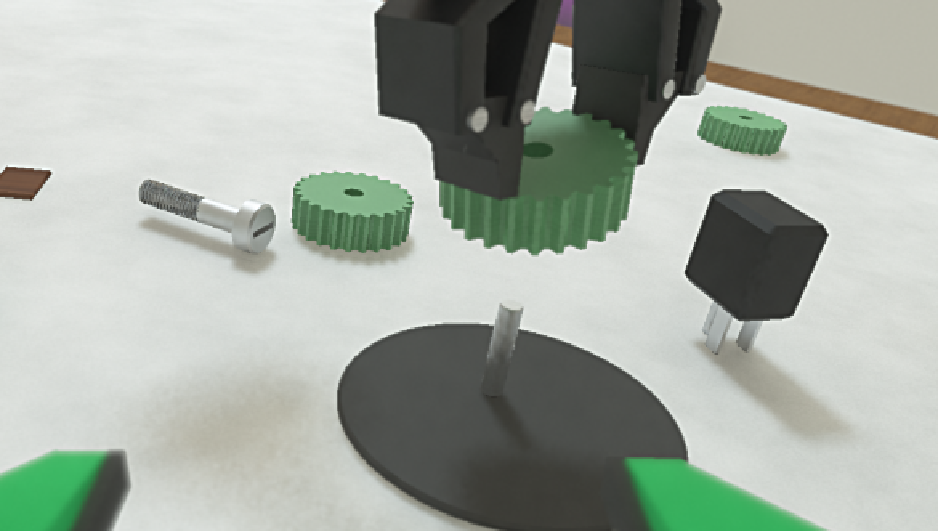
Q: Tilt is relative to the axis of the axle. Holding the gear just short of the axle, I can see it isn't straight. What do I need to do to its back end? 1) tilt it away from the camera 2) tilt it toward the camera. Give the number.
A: 1

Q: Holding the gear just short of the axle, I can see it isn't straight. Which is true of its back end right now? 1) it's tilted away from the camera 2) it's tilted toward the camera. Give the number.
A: 2

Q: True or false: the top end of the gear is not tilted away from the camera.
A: True

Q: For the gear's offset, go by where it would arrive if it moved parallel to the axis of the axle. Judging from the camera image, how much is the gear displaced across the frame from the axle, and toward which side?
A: 0.9 mm toward the left

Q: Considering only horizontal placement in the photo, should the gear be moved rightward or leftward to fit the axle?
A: It should be moved rightward.

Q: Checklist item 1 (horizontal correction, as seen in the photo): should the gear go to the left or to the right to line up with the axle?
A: Right

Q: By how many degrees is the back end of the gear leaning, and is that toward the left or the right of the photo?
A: 8°, toward the left.
